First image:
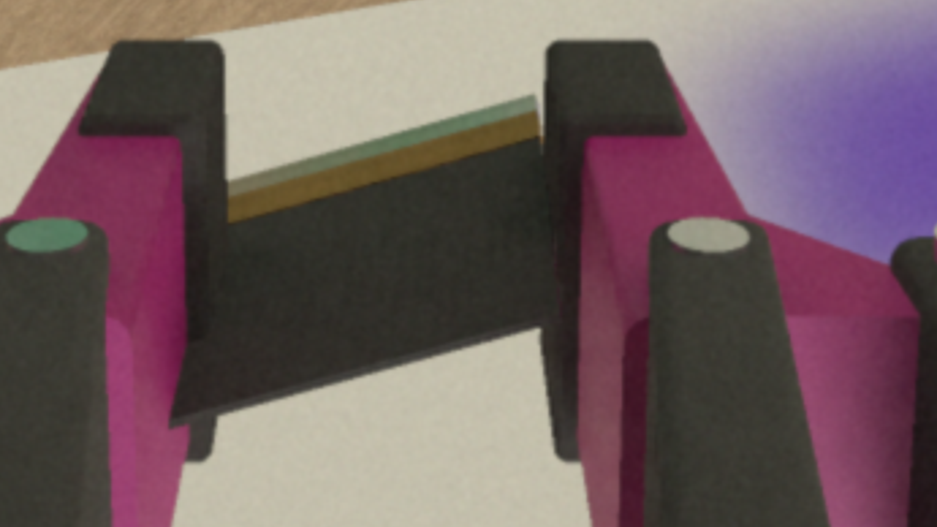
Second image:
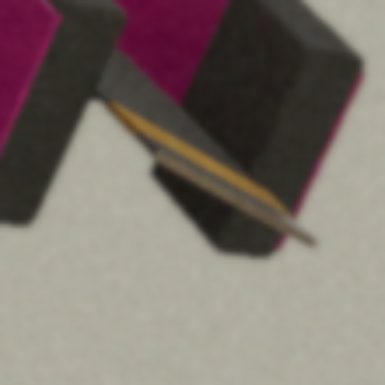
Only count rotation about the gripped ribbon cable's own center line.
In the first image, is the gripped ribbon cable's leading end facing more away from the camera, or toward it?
Away

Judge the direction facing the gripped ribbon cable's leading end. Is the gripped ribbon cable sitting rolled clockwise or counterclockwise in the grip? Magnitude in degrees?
17° clockwise
